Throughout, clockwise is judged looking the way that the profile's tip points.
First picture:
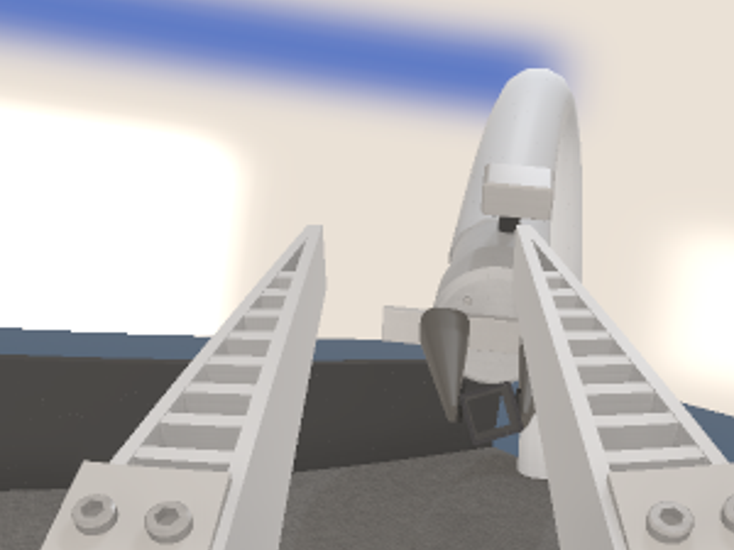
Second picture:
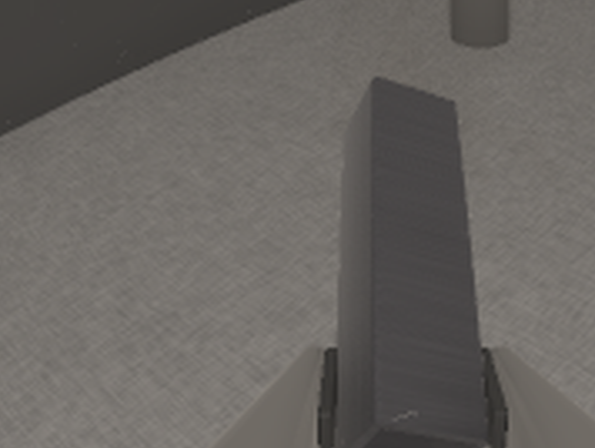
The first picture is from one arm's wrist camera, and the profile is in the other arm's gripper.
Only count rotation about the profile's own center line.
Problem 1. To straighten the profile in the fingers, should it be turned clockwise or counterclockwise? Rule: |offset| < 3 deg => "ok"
Counterclockwise
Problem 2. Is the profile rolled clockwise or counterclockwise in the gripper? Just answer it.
Clockwise
